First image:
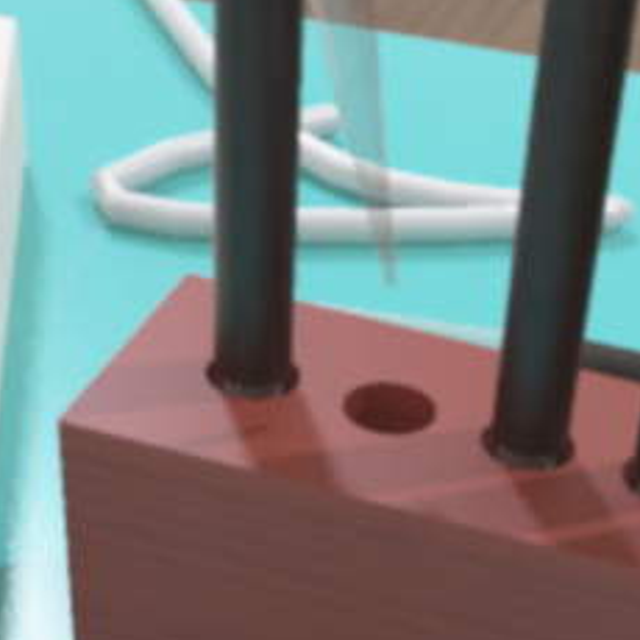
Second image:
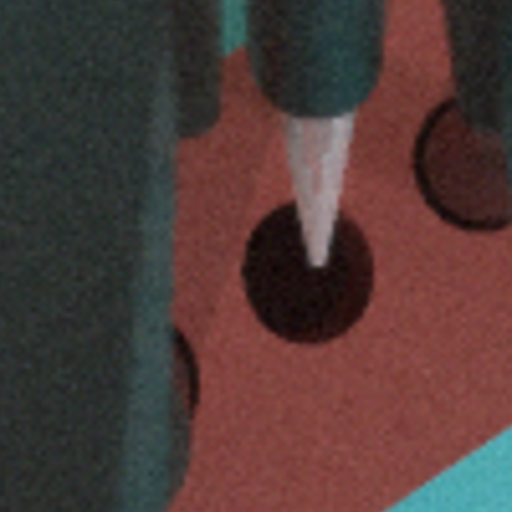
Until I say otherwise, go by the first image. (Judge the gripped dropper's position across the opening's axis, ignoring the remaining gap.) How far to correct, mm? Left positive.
-0.7 mm
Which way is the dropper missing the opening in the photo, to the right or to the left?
It's missing it to the left.
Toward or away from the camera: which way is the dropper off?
Toward the camera
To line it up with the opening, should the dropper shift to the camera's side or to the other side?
the other side
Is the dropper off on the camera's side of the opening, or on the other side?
the camera's side
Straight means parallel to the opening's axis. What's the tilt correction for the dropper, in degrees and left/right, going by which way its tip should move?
11° left
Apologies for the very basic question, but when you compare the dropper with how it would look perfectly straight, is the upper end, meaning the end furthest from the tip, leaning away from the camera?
No
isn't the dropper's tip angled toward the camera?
no
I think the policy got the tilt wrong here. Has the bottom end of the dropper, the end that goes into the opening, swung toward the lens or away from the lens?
away
